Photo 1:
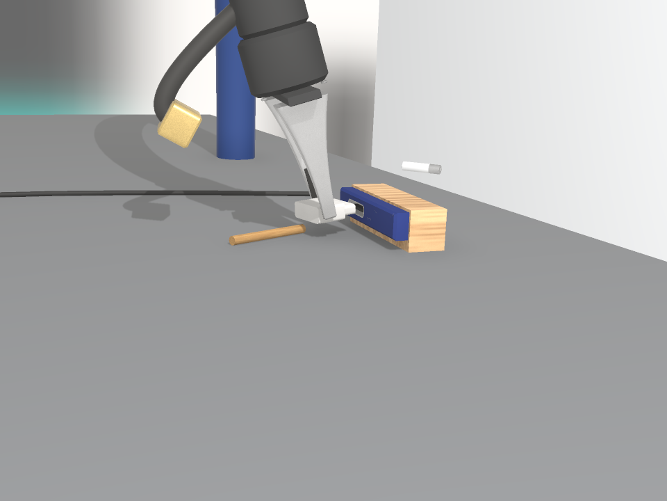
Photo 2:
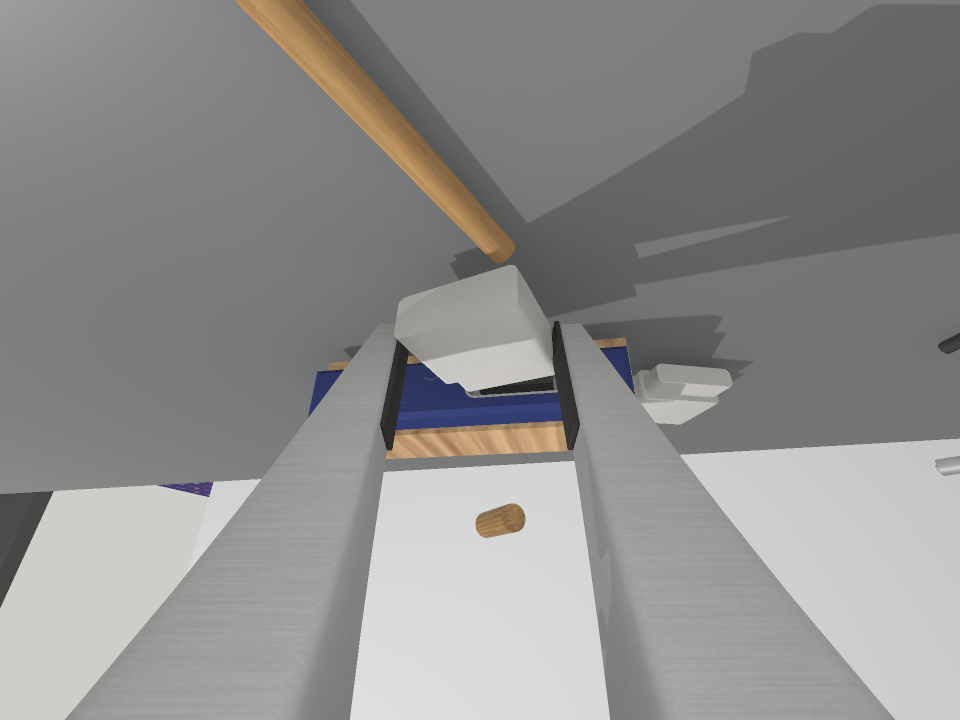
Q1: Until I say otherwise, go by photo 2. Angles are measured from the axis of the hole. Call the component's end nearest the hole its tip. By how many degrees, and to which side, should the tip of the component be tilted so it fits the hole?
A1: 14° to the left
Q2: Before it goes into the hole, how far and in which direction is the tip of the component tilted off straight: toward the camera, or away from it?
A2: 7° toward the camera
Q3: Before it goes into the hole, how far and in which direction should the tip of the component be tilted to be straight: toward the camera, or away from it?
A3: 7° away from the camera
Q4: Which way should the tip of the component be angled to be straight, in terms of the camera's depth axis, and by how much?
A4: Away from the camera, 7°
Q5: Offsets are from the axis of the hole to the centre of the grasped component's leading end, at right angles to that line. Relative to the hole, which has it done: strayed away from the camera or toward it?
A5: toward
